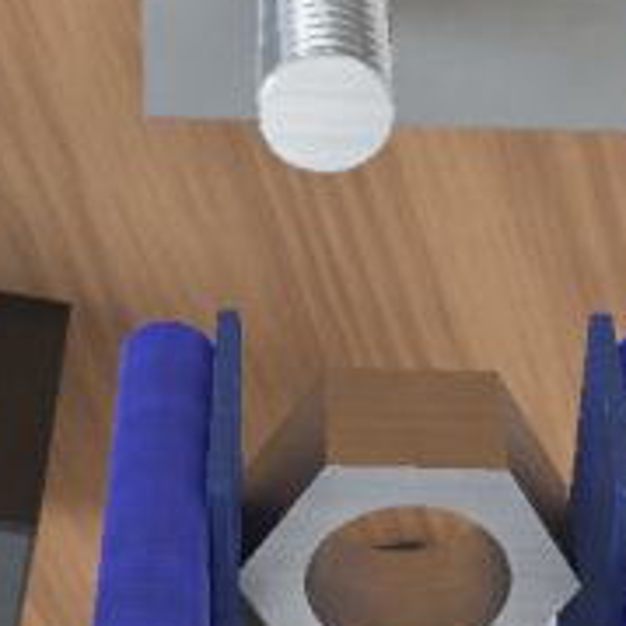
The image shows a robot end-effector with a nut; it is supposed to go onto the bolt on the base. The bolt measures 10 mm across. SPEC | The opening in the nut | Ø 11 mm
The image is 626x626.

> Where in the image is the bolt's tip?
(326, 116)
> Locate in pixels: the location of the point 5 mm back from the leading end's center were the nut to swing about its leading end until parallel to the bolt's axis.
(405, 538)
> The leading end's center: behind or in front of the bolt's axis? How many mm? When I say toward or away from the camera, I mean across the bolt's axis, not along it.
0.5 mm behind
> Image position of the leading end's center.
(403, 478)
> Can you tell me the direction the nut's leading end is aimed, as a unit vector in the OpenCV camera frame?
[-0.03, -0.61, 0.79]
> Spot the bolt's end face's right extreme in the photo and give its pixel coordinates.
(394, 114)
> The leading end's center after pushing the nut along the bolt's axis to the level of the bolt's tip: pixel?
(385, 121)
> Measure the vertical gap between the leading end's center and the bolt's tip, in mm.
38.4
